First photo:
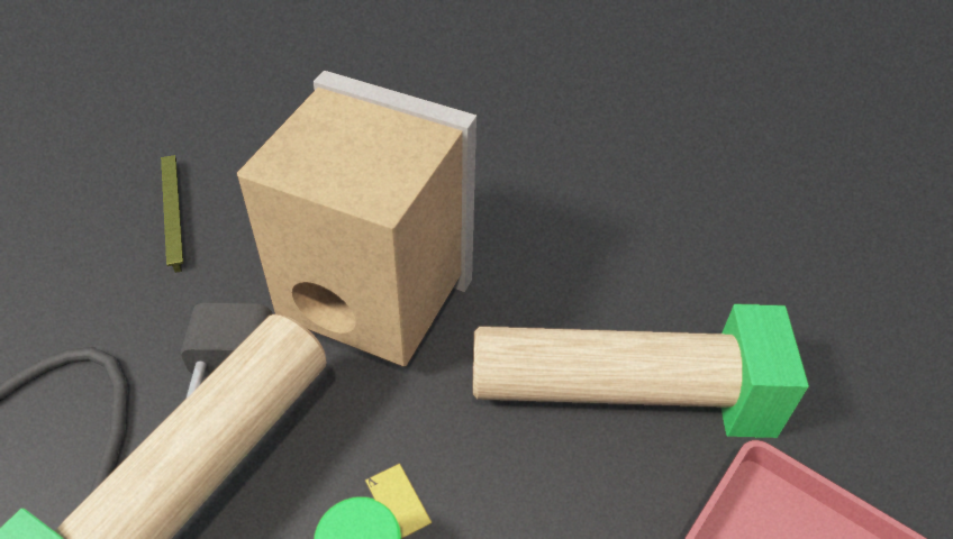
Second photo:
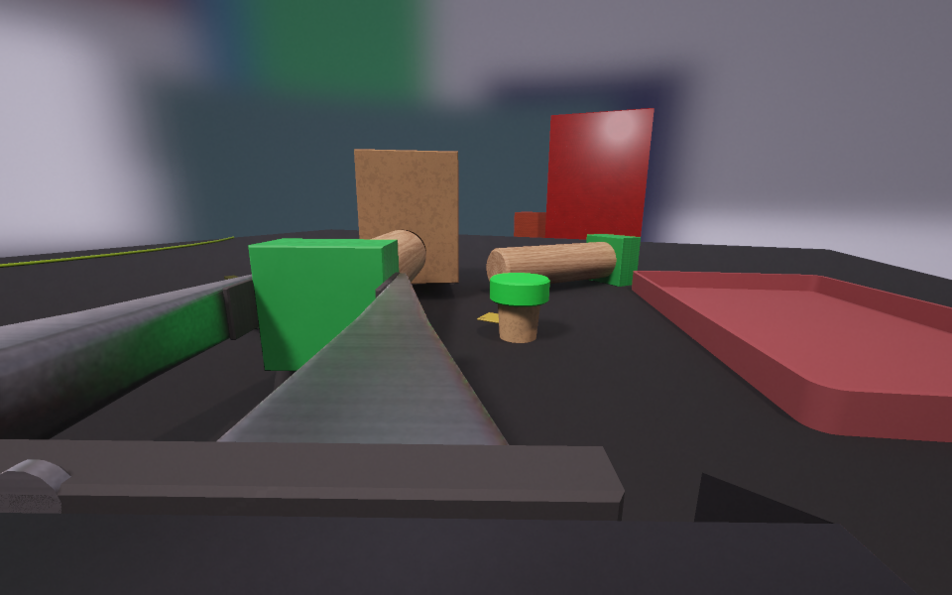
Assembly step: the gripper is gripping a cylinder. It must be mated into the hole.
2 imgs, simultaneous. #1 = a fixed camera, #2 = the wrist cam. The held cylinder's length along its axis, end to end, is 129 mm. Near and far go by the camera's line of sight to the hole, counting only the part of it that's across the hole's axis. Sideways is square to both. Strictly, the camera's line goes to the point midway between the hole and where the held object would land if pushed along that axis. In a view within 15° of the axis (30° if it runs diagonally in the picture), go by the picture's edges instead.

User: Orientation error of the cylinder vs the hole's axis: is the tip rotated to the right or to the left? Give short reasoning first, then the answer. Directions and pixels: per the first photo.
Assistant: Tip at (299, 339)
50 mm back along its center line: (211, 432)
If it were straight, that would be at (226, 440)
The difference has a component of 16.9 px to the left
At about 2.75 px/mm, that's 16.9 / 2.75 = 6.1 mm
Its tail end leans asin(6.1 / 50) = 7° that way, so its tip points to the right
Answer: Right
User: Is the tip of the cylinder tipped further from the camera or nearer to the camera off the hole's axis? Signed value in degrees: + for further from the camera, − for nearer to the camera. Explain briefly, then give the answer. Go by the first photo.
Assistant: If it were straight, the cylinder would be seen about 64° from end-on
It's seen about 68° from end-on
Its tail end leans 68 - 64 = 4° further from the camera, so its tip points nearer to the camera
Answer: -4
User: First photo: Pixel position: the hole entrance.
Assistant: (323, 308)
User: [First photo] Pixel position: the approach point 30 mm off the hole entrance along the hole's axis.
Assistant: (284, 362)
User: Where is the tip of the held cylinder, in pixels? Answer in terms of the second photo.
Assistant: (402, 254)
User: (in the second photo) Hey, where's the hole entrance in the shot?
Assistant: (403, 252)
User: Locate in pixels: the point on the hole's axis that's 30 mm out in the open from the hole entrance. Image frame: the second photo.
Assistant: (401, 259)
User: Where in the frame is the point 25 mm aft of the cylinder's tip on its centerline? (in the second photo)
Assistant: (393, 260)
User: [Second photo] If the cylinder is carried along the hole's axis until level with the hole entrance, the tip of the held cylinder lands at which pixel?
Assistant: (403, 250)
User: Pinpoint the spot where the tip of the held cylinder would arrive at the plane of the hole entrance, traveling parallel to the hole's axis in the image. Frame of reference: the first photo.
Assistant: (323, 306)
